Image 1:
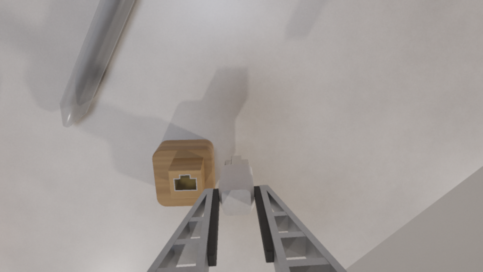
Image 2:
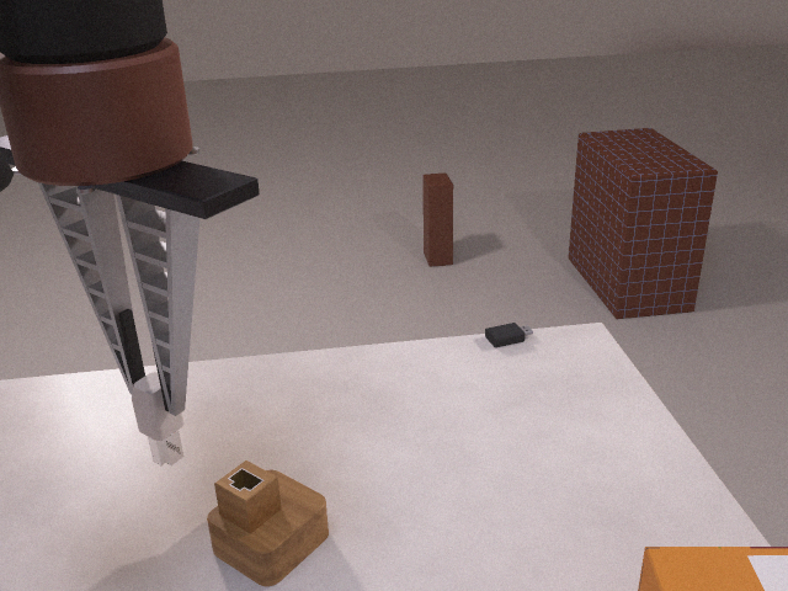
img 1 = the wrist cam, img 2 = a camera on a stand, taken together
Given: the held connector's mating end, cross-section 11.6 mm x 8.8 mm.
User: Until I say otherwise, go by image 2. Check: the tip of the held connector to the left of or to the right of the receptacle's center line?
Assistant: Left

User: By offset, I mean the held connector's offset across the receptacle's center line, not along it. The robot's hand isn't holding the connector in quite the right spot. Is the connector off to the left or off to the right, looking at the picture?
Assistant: It's off to the left.

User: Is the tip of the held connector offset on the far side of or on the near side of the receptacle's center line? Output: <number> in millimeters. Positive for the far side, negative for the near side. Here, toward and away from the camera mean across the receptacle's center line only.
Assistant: +15.2

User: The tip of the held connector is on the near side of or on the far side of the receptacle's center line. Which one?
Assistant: Far side
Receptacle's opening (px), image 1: (185, 184)
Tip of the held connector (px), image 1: (236, 165)
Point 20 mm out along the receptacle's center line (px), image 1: (179, 204)
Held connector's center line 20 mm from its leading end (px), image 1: (236, 183)
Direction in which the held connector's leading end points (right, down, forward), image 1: [0.02, -0.27, 0.96]
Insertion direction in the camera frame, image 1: [-0.02, -0.30, 0.95]
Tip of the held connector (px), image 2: (167, 456)
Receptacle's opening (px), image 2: (245, 479)
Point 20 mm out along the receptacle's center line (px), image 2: (240, 439)
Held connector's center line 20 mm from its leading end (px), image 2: (159, 417)
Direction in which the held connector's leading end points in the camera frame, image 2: [0.02, 0.86, 0.51]
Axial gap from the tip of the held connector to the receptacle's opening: 7.9 mm
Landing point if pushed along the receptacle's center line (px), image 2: (171, 471)
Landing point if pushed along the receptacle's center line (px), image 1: (236, 159)

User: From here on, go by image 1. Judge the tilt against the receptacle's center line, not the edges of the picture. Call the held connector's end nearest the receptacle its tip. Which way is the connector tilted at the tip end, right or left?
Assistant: Right

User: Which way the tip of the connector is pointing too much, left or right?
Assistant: It points too much to the right.

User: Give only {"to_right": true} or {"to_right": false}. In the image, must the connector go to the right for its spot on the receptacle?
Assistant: {"to_right": false}

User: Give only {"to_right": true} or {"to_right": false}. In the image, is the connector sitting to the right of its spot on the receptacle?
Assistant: {"to_right": true}
